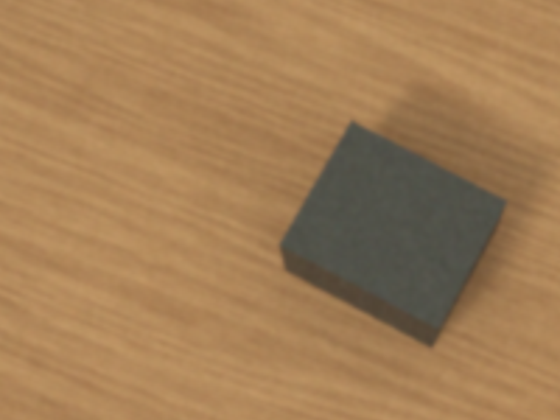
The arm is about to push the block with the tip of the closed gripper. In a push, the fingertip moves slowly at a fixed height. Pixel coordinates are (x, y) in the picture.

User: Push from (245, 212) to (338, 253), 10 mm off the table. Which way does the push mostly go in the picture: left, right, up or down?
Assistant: right

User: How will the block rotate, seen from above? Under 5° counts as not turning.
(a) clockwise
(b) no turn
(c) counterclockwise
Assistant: c
